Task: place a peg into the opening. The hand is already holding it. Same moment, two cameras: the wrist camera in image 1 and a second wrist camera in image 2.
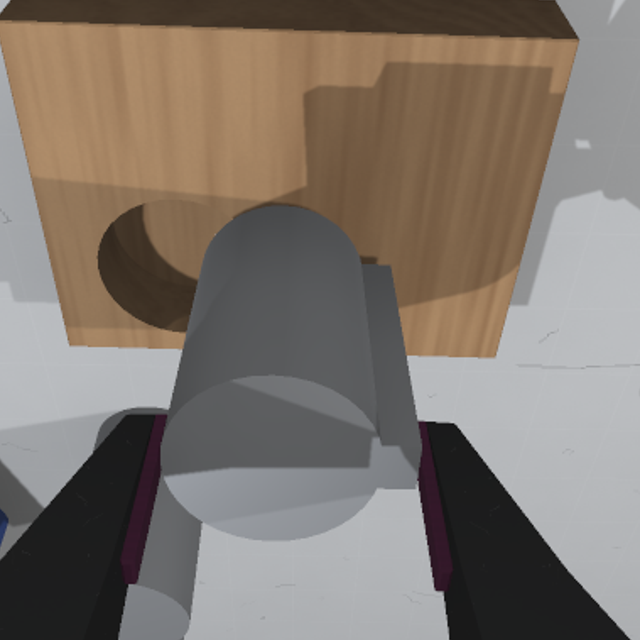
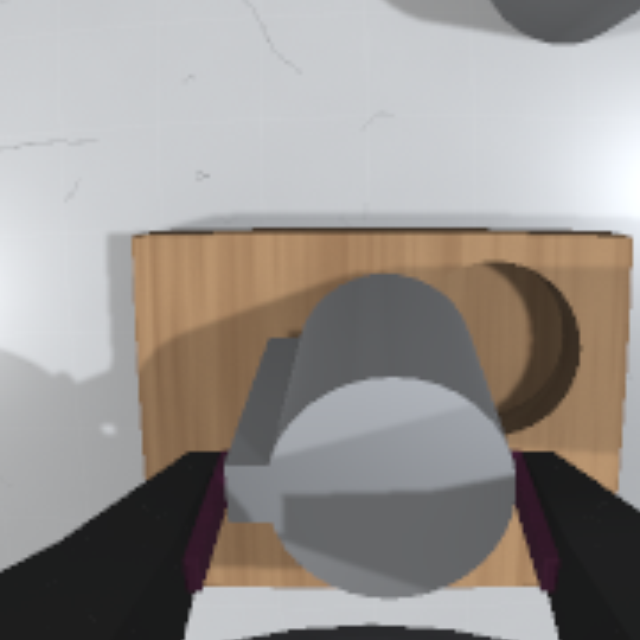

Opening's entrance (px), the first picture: (181, 270)
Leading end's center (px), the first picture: (282, 280)
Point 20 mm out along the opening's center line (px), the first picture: (170, 326)
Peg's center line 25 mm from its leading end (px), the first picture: (278, 340)
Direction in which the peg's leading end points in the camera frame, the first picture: [0.01, -0.57, 0.82]
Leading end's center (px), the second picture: (385, 358)
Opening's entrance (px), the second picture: (493, 350)
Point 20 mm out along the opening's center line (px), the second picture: (507, 369)
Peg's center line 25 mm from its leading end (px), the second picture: (387, 402)
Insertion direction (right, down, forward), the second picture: [0.00, -0.22, 0.97]
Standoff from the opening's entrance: 4.0 mm
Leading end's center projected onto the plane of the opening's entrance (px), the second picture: (385, 355)
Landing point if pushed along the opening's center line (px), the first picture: (282, 269)

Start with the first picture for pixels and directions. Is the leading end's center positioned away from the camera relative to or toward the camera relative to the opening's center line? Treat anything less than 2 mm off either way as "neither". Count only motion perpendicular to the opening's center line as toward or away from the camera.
Toward

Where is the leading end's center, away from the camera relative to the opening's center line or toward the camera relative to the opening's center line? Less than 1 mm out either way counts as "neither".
Toward

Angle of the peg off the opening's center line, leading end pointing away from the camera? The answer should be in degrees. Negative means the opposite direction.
8

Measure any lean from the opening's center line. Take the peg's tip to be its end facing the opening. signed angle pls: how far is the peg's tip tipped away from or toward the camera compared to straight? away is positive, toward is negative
+8°

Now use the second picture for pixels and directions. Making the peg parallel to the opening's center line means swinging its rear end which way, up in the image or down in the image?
Up
